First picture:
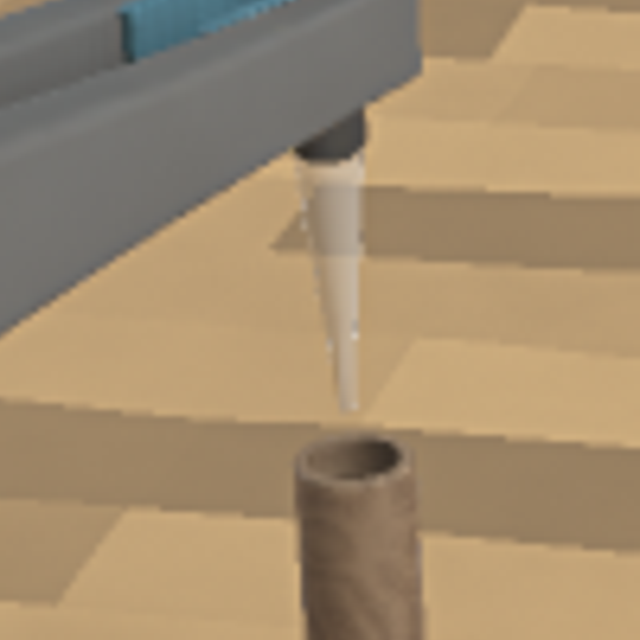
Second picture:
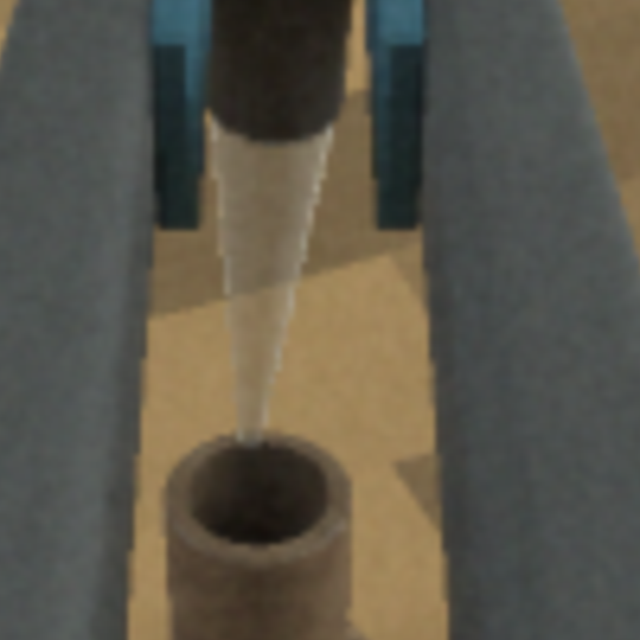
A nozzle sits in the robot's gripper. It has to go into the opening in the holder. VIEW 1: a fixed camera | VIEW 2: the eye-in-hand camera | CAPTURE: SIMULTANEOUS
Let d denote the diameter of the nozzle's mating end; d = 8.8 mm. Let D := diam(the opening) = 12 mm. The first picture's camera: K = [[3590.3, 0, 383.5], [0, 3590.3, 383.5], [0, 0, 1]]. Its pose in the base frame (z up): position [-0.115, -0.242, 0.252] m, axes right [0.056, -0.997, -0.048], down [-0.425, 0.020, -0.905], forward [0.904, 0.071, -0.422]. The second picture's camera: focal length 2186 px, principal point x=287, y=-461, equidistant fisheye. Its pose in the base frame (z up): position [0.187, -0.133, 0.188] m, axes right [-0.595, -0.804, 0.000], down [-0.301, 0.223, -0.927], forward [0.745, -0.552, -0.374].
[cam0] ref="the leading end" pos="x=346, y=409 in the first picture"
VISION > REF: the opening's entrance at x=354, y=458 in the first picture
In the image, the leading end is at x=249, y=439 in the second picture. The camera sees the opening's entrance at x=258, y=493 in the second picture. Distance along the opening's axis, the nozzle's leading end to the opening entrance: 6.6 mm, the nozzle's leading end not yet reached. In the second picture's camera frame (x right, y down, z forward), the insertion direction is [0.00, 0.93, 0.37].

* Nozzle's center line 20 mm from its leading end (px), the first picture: x=336, y=270
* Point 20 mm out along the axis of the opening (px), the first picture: x=346, y=312
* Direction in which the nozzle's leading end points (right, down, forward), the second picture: [-0.06, 0.89, 0.45]
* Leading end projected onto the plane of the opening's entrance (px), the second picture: x=250, y=494
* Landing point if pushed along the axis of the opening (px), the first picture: x=349, y=457
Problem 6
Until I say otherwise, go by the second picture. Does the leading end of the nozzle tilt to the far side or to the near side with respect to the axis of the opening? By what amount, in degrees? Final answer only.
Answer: 5° to the far side
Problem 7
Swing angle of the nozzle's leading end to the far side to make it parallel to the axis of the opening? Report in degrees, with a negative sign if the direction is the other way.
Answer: -5
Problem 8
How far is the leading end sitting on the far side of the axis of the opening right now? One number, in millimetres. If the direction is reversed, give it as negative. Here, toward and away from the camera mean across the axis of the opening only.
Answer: -0.2
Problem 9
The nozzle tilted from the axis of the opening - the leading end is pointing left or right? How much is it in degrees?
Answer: 3° left
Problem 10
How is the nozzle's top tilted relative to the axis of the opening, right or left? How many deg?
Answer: 3° right
